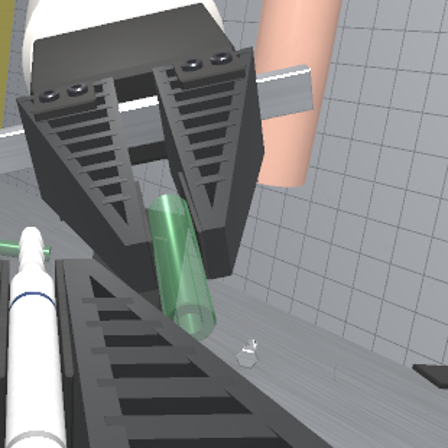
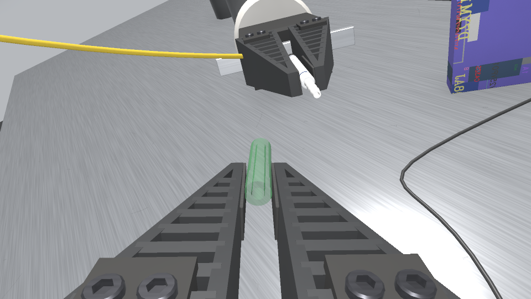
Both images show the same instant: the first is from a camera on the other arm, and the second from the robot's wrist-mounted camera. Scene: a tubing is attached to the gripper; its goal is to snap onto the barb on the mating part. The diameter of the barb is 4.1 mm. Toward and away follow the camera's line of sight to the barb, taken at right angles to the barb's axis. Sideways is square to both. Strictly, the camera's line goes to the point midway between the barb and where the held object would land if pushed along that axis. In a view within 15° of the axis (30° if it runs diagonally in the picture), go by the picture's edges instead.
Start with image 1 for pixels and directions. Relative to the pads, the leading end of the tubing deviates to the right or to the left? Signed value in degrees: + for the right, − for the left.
-2
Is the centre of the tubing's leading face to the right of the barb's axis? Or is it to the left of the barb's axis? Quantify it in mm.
right, 24 mm
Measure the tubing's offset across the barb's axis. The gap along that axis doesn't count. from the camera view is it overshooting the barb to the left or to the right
to the right
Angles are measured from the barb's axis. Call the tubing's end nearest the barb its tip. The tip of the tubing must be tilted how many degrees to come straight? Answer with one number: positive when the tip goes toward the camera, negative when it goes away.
+6°
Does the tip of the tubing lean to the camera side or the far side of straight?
It leans to the far side, by 6°.
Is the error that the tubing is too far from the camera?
Yes
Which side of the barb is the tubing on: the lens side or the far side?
the far side
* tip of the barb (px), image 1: [31, 235]
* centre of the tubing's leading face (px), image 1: [190, 323]
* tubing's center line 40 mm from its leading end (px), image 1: [169, 215]
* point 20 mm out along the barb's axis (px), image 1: [30, 193]
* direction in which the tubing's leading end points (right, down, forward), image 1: [-0.03, 0.49, -0.87]
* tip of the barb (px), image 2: [317, 94]
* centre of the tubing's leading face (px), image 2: [260, 147]
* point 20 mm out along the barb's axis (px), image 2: [329, 111]
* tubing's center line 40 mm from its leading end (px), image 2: [258, 191]
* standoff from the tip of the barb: 1 mm
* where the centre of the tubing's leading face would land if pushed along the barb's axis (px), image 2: [260, 146]
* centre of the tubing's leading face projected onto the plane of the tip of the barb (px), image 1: [191, 326]
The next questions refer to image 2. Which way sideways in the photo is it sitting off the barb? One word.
left
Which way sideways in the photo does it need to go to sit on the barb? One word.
right
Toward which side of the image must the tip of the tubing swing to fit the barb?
Left
